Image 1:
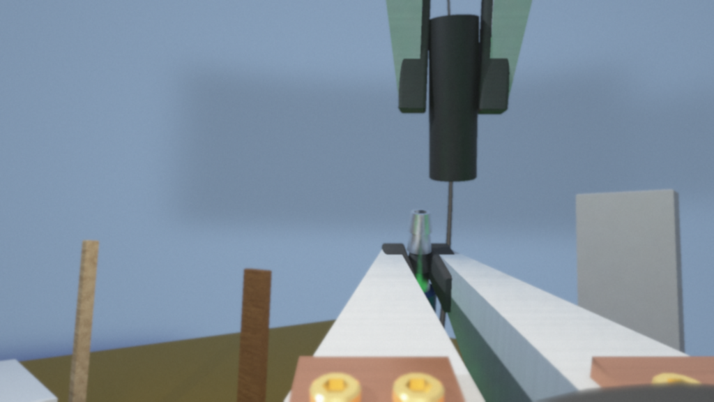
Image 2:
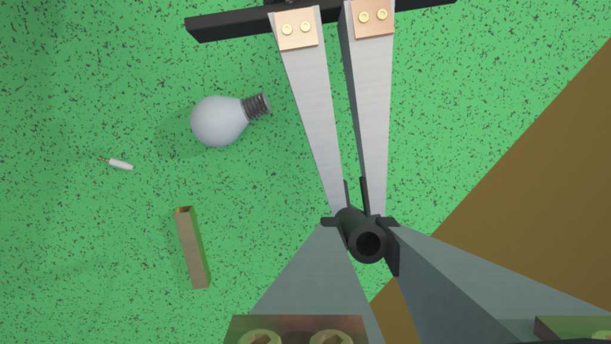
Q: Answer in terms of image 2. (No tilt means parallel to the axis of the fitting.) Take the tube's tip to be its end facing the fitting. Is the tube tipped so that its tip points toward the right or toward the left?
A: Its tip points toward the left.
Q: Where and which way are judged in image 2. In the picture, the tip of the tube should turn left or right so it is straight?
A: right
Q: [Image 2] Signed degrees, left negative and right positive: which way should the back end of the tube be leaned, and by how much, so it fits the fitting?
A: -3°
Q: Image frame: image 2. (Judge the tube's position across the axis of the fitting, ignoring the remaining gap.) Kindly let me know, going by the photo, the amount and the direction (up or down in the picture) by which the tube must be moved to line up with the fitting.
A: Down, 3.3 mm
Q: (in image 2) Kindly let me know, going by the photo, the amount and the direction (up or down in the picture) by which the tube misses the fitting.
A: Up, 3.3 mm
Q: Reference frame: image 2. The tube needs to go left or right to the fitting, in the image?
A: Right
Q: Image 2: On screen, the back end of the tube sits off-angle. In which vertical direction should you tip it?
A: Up
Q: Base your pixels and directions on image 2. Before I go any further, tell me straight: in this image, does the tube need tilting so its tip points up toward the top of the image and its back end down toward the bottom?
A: No
